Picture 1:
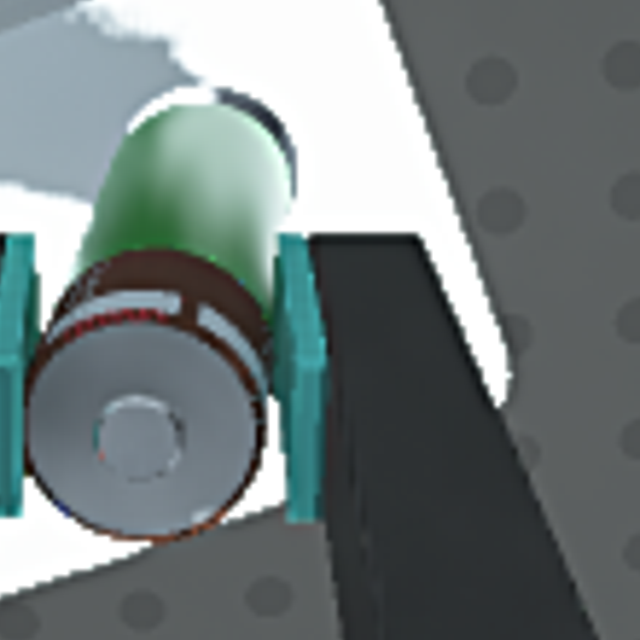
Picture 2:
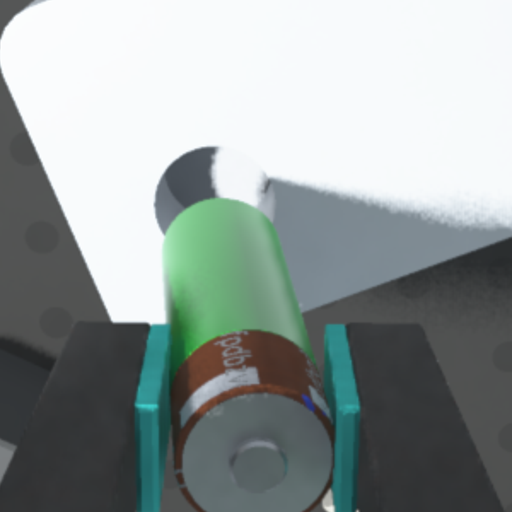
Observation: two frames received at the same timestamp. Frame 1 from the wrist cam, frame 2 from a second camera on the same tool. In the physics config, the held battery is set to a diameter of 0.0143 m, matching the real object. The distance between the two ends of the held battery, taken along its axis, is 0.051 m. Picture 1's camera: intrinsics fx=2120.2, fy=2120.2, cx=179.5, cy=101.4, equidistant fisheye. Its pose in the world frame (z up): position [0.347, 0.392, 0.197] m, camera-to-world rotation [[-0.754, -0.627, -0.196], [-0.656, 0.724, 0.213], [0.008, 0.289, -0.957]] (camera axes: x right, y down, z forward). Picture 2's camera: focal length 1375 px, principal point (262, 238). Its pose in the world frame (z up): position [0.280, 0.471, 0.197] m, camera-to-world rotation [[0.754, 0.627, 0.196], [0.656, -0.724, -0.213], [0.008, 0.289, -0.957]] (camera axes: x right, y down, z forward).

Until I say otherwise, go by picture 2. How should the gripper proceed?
Swing the held battery's rear end 5° left and 3° closer to the camera, pivoting on its tip. Shift the held battery 1.3 mm left and 2.7 mm closer to the camera. Then push it straight in.
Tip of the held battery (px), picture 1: (199, 188)
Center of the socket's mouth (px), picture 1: (208, 173)
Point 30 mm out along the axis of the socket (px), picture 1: (217, 310)
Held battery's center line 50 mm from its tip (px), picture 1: (139, 431)
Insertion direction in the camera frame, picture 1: [-0.01, -0.29, 0.96]
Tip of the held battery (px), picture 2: (221, 253)
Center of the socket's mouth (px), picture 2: (214, 205)
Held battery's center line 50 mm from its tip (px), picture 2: (257, 461)
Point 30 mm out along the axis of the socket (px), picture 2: (207, 280)
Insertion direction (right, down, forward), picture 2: [-0.01, -0.29, 0.96]
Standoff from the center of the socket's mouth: 11.8 mm
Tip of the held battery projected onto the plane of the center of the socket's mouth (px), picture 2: (223, 225)
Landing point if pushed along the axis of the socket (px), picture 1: (196, 142)

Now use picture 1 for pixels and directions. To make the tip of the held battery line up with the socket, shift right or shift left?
Right

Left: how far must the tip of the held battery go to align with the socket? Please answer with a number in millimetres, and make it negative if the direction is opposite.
-0.9
